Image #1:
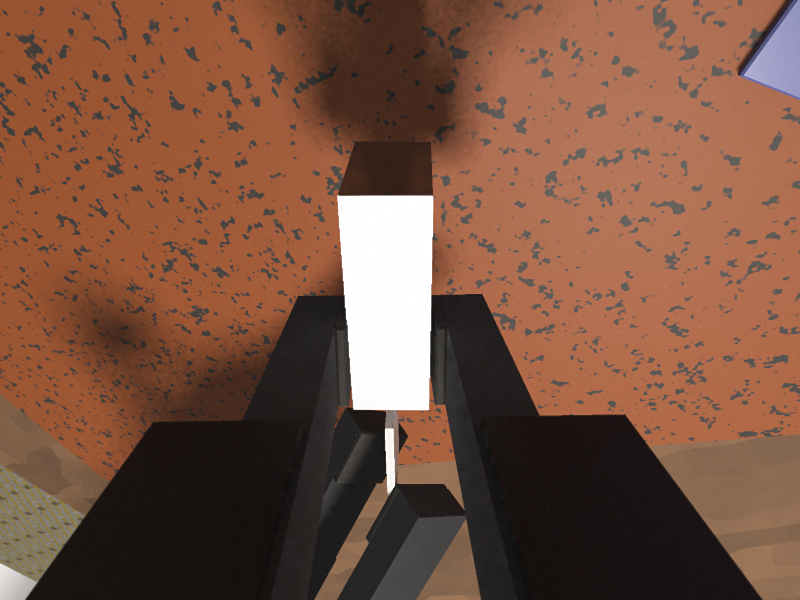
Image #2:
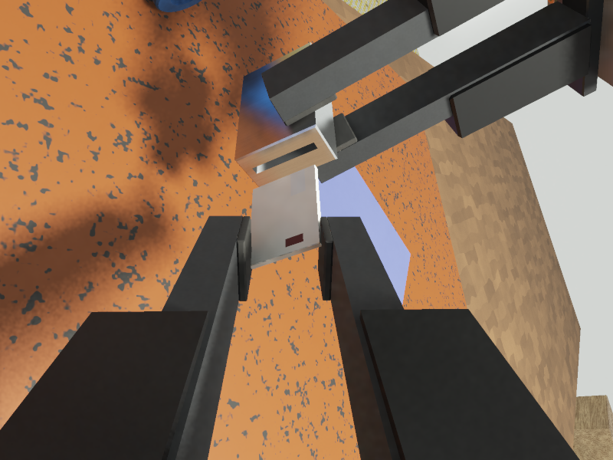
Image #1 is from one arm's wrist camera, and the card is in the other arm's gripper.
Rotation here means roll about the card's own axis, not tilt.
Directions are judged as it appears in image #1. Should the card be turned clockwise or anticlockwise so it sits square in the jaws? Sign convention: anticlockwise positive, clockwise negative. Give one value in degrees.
30
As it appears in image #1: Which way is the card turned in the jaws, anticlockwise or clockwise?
Clockwise
